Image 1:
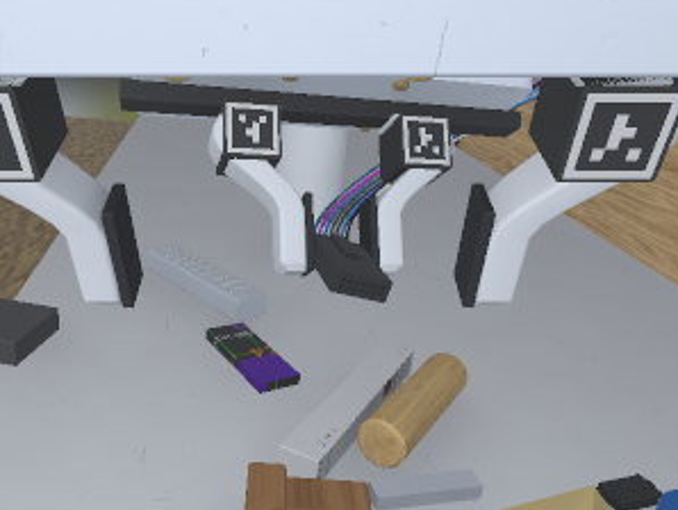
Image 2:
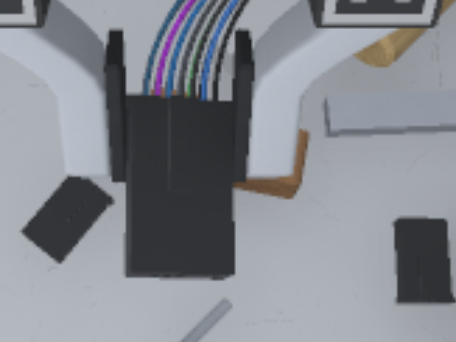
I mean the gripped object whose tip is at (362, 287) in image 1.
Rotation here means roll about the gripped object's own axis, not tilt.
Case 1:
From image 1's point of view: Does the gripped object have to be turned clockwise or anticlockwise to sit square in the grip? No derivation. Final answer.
Anticlockwise
